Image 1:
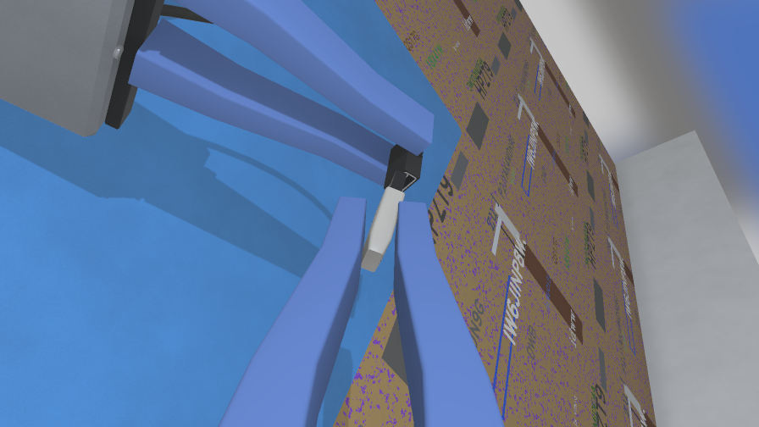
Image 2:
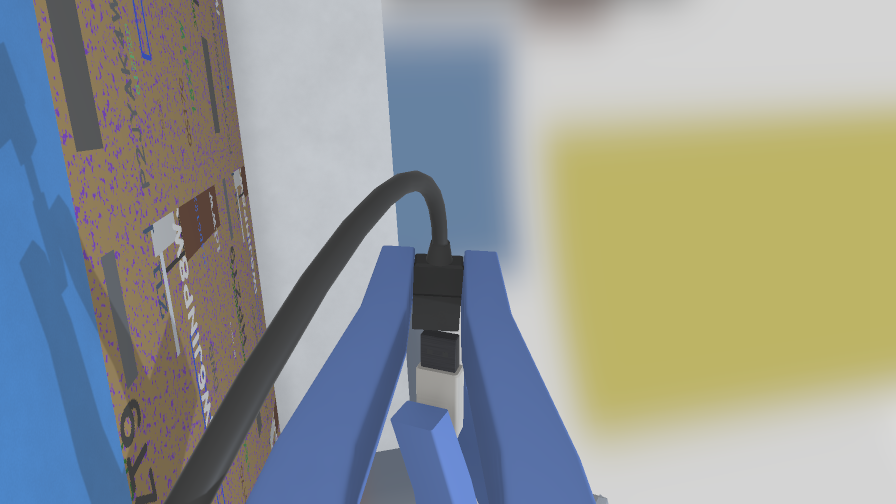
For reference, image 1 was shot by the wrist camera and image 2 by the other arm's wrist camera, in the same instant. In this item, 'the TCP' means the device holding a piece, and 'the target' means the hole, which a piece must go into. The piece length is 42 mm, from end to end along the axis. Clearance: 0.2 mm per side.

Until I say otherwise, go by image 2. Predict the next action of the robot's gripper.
Tilt the piece's tail end 3 deg left and 8 deg to the far side, pivoting on its tip. Roll it 19 deg clockwise, as seen from its tail end. Move the piece 2 mm left and 3 mm to the far side. Then slide it straight in.
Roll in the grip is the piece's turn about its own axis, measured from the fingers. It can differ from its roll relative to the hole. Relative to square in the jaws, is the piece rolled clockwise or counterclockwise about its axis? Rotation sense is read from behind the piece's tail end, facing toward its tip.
clockwise
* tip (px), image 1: [397, 182]
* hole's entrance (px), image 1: [401, 183]
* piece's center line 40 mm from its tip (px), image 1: [372, 256]
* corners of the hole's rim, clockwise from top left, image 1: [387, 188], [405, 172], [415, 178], [397, 193]
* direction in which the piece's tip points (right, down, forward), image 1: [0.23, -0.67, 0.70]
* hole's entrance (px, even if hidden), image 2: [435, 323]
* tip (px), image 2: [439, 334]
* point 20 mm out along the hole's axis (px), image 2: [432, 370]
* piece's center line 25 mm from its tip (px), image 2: [440, 399]
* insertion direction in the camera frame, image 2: [0.06, -0.87, -0.49]
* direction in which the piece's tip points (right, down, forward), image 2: [0.00, -0.93, -0.36]
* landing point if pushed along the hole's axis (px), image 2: [440, 329]
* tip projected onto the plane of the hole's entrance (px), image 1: [397, 178]
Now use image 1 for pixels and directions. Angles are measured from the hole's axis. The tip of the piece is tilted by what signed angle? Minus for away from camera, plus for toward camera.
-7°
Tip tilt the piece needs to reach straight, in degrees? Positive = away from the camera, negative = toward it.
-7°
